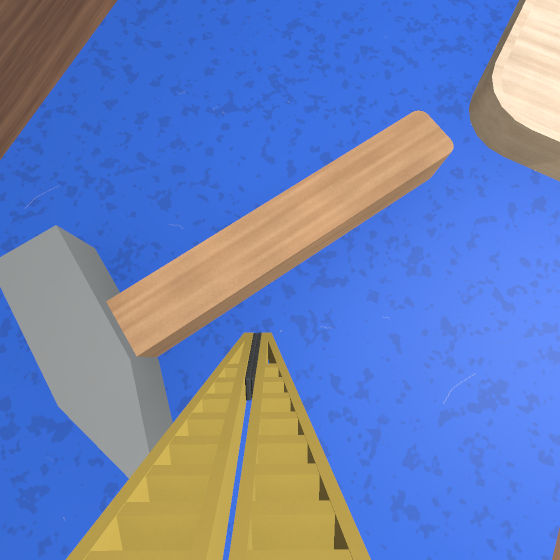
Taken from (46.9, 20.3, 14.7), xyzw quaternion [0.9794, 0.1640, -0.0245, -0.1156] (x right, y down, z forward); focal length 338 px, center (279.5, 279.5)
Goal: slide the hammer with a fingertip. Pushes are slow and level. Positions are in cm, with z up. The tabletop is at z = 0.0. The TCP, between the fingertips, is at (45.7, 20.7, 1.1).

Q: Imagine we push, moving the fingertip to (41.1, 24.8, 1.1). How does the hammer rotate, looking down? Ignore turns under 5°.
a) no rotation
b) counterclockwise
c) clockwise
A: b
